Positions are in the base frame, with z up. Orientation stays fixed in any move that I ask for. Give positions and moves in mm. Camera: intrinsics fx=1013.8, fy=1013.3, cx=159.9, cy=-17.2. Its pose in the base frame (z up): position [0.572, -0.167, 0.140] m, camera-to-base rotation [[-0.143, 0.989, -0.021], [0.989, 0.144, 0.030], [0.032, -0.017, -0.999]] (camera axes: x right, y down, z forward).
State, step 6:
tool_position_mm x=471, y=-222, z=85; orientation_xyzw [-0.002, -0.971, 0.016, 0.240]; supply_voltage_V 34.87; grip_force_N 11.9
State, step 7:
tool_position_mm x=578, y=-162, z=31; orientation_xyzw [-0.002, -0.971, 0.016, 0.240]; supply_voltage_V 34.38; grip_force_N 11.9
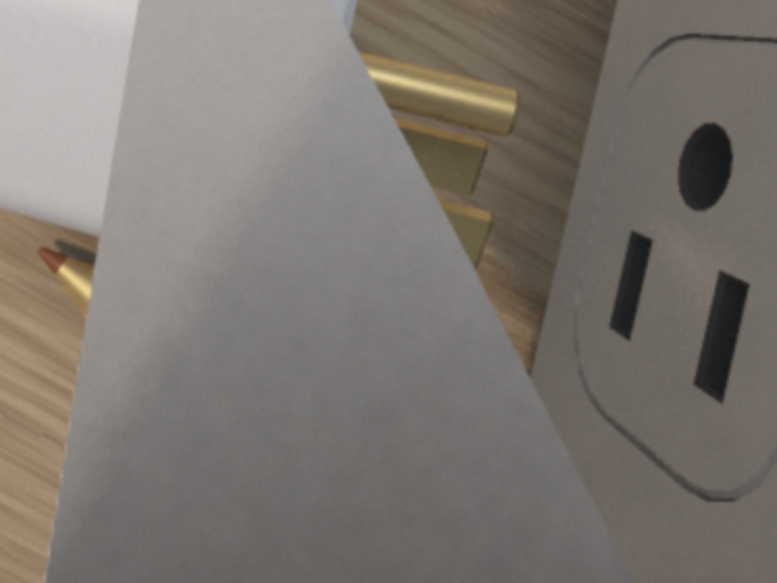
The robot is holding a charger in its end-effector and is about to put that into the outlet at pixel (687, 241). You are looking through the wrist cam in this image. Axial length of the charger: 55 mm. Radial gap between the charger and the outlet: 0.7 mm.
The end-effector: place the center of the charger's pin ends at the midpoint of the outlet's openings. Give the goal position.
x=579, y=-156, z=55

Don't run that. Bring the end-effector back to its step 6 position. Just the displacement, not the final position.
x=-107, y=-60, z=54
